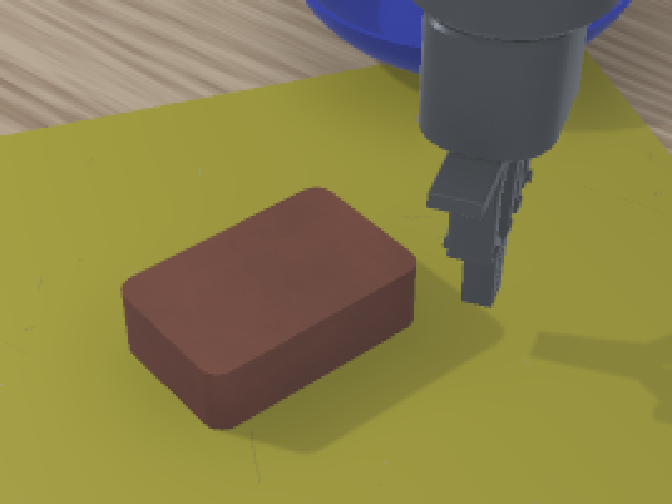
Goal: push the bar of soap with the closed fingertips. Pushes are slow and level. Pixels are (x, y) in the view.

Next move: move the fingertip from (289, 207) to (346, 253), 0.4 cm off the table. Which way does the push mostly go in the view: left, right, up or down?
right

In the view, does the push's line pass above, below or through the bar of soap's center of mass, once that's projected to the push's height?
Above it

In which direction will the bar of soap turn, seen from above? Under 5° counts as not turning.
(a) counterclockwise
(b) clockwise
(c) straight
b
